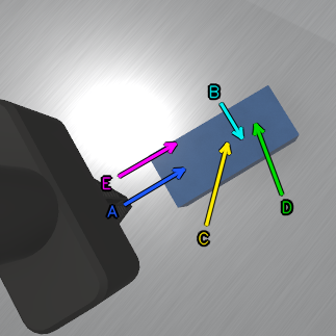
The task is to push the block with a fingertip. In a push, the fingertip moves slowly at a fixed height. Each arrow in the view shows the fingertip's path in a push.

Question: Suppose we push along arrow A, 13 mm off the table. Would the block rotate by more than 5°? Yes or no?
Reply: No
